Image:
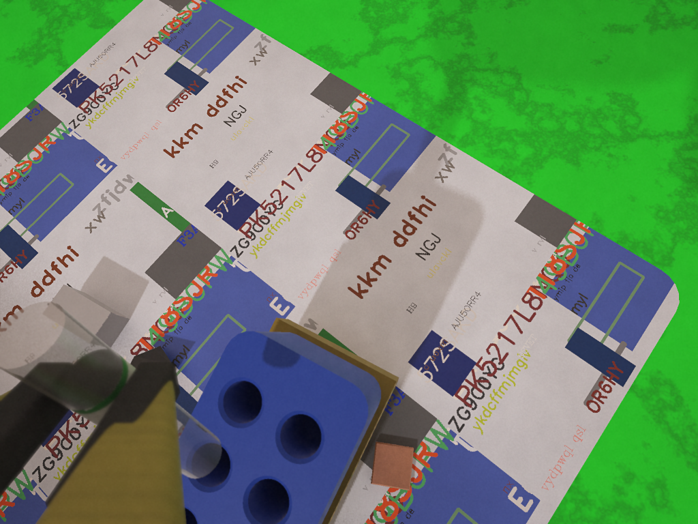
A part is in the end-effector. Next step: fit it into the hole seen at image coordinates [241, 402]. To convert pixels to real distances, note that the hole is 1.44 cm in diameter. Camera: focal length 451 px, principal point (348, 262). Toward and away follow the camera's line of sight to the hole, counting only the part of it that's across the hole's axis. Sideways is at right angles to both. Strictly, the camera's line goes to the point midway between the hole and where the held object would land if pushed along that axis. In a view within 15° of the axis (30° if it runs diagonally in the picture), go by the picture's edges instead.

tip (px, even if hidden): (201, 455)
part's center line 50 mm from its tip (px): (98, 383)
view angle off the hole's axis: 23.7 degrees
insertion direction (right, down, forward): [0.17, 0.16, 0.97]
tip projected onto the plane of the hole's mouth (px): (241, 434)
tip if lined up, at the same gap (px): (202, 416)
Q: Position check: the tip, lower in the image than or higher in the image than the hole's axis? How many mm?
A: lower, 10 mm
